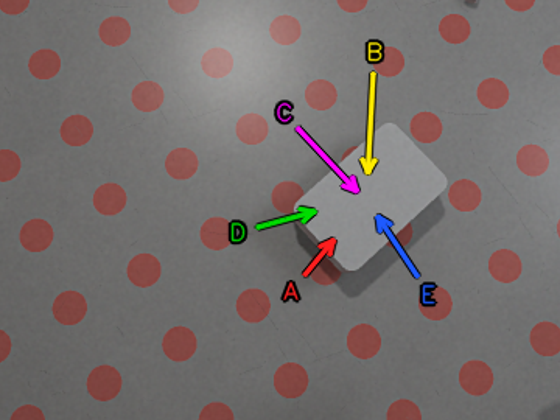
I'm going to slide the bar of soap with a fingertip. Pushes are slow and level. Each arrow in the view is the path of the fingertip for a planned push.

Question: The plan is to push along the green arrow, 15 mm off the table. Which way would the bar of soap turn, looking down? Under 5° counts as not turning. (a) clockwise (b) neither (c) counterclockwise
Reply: b
